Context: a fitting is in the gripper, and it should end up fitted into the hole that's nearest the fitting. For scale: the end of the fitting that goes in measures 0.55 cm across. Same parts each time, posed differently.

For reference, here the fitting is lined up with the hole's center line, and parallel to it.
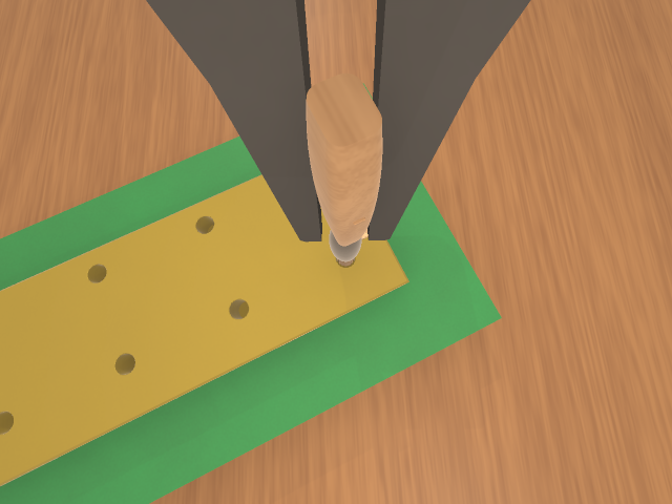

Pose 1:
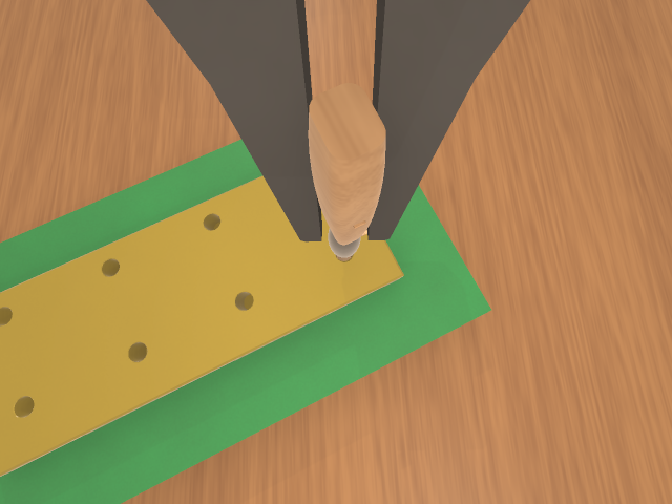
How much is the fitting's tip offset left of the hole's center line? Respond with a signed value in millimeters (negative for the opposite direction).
+0.1

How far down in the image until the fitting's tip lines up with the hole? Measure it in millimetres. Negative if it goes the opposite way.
-1.3

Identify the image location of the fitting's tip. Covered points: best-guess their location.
x=344, y=253

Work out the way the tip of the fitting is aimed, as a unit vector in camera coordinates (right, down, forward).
[0.00, 0.18, 0.98]

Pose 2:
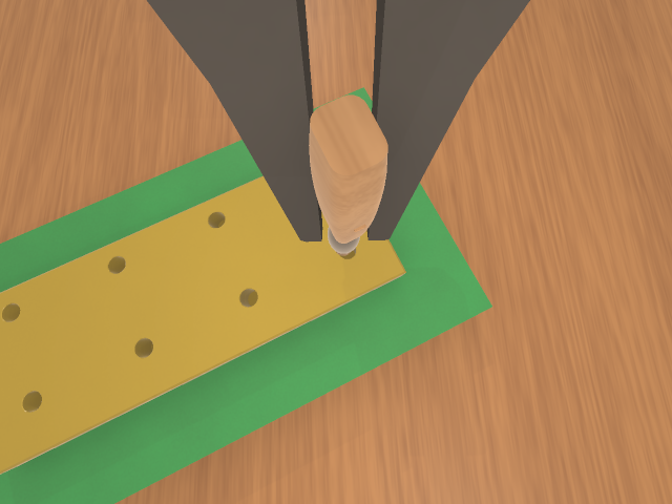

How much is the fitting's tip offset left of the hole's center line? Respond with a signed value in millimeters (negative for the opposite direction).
+1.3

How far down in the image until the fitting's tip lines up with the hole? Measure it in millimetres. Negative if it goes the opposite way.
-0.7

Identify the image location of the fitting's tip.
x=343, y=247

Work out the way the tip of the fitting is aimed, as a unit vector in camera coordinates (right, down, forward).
[-0.01, 0.14, 0.99]

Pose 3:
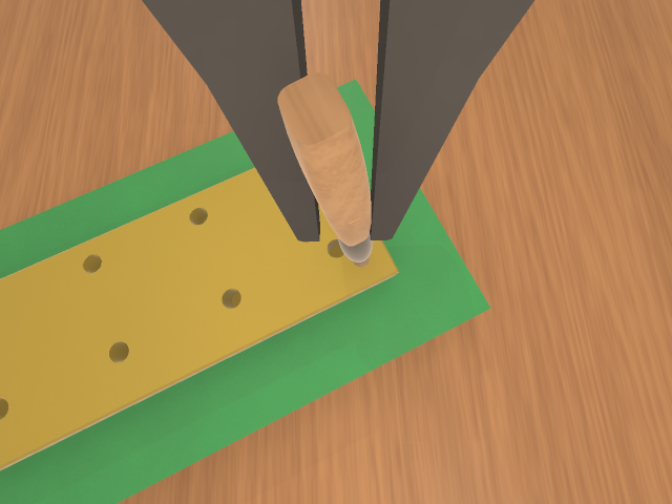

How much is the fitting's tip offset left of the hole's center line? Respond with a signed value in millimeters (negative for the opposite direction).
-8.1

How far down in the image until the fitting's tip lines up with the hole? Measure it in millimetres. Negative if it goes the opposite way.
-3.8

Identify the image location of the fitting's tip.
x=361, y=258

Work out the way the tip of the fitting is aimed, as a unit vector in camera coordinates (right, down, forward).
[0.12, 0.23, 0.97]

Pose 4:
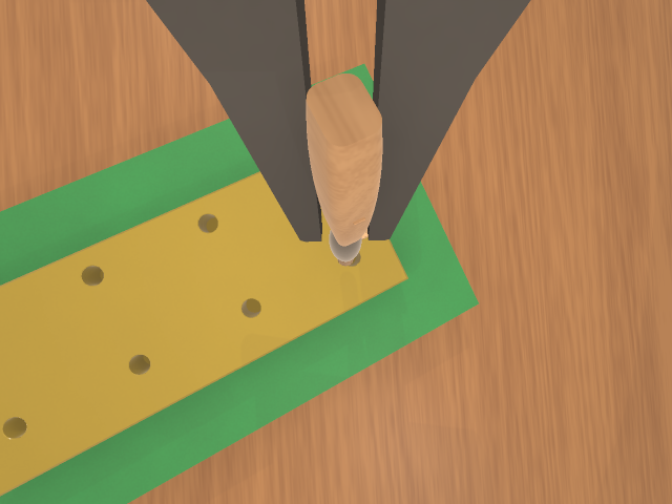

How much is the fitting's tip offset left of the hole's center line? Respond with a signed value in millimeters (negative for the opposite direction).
+3.1

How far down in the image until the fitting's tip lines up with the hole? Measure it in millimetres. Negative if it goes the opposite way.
-0.1

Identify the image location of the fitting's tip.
x=345, y=257

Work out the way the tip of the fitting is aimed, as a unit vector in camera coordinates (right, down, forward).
[0.01, 0.22, 0.98]

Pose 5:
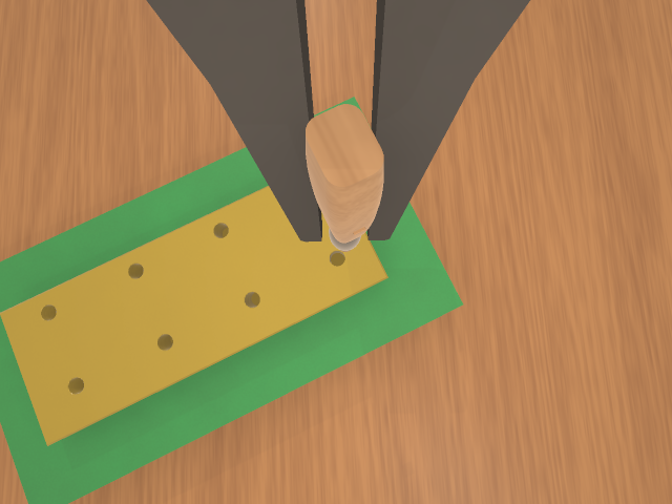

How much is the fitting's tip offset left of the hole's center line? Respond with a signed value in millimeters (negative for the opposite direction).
-3.3

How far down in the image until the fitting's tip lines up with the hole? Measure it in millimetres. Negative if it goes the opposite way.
+3.1

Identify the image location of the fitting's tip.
x=345, y=243

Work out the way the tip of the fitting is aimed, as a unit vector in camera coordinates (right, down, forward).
[0.01, 0.11, 0.99]

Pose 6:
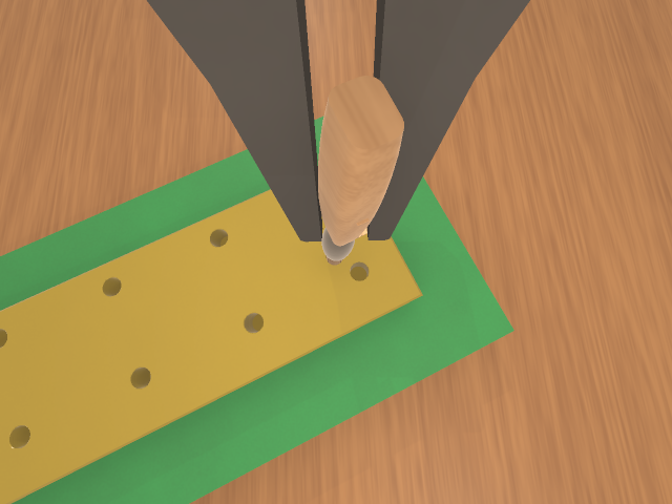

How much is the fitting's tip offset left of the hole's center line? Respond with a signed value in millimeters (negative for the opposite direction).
+8.1

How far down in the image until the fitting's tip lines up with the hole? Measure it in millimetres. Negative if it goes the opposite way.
+4.5

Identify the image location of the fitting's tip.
x=334, y=256

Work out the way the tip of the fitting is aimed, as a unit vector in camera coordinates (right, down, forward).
[-0.07, 0.21, 0.98]

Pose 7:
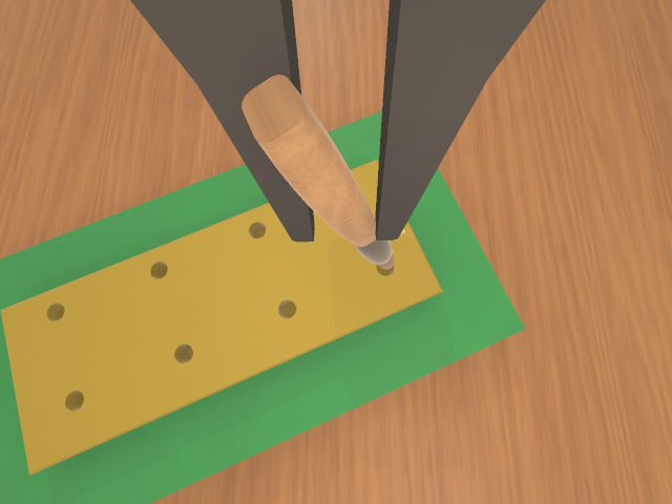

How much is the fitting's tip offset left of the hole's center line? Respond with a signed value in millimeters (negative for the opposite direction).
+1.2

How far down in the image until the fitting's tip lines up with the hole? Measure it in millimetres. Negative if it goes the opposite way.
0.0

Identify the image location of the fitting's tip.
x=386, y=261

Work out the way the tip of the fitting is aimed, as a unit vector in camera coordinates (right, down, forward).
[0.28, 0.24, 0.93]
